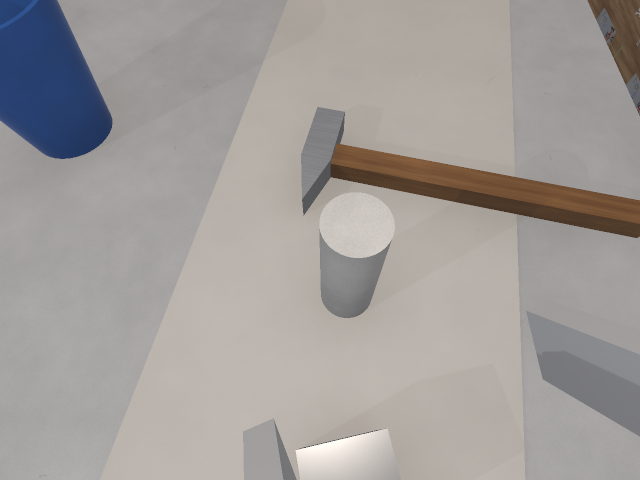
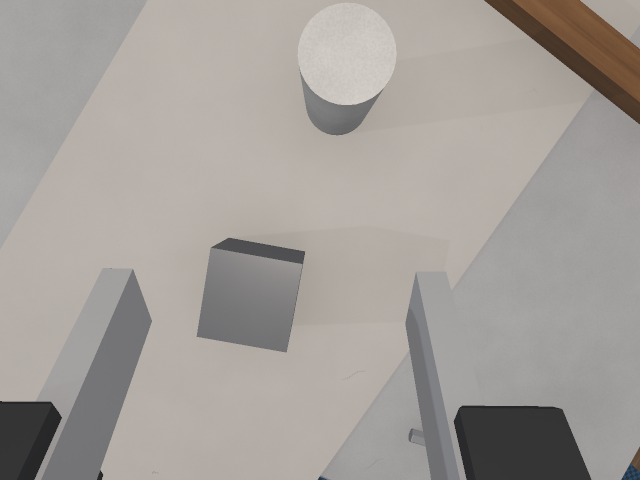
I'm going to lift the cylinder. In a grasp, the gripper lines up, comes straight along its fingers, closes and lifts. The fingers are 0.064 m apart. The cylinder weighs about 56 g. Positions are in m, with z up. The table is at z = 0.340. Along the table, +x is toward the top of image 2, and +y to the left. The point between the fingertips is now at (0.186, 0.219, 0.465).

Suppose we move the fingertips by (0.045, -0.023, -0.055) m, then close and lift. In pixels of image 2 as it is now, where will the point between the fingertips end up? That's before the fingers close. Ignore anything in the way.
(355, 131)

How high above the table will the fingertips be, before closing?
0.069 m

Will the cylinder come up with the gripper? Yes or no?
No

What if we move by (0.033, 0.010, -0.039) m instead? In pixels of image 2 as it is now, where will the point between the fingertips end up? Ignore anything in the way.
(257, 163)
